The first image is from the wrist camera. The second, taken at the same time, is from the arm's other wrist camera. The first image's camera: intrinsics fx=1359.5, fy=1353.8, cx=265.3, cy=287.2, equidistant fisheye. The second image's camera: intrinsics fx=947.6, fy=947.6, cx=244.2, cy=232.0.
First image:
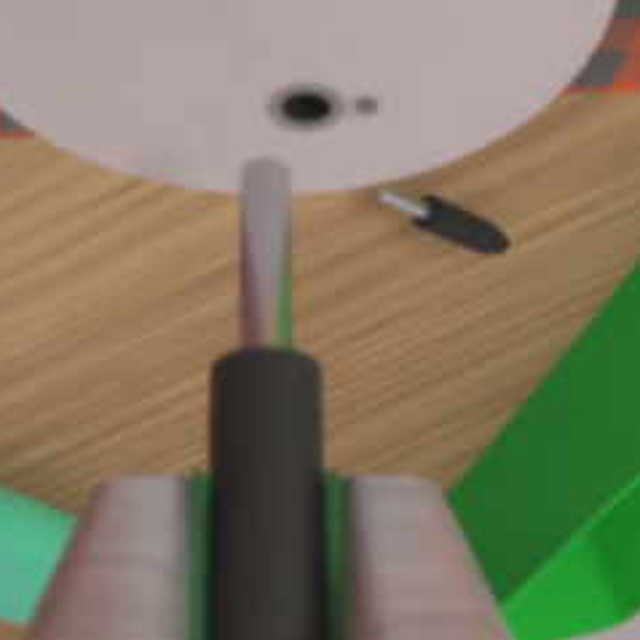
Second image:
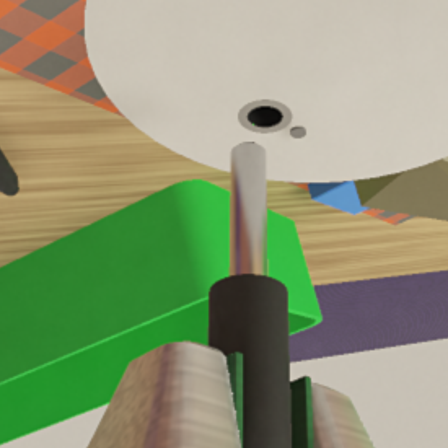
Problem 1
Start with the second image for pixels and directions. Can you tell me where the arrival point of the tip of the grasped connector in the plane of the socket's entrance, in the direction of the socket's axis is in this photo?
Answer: [248, 102]
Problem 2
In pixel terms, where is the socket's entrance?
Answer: [265, 116]
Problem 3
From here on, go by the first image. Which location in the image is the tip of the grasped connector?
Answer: [265, 167]
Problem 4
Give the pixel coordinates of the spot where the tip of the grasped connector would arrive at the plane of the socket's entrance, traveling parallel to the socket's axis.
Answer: [265, 101]
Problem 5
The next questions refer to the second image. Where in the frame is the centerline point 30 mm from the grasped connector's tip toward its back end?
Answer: [248, 404]
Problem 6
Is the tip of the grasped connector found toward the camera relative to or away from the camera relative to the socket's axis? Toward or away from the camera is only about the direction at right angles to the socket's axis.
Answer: toward
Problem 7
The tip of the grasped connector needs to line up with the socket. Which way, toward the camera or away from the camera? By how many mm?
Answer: away, 2.8 mm
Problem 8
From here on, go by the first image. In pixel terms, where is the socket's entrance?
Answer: [306, 107]
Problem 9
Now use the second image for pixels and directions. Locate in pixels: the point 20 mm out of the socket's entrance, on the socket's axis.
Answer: [266, 265]
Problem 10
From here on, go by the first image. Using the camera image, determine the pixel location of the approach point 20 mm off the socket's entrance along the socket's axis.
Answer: [310, 321]
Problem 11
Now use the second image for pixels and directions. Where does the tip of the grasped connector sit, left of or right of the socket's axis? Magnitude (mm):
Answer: left, 1.9 mm
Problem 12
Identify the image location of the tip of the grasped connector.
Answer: [248, 148]
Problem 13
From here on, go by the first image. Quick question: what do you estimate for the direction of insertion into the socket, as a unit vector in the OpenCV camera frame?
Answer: [0.00, -0.86, 0.51]
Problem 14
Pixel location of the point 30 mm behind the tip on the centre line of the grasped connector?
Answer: [265, 529]
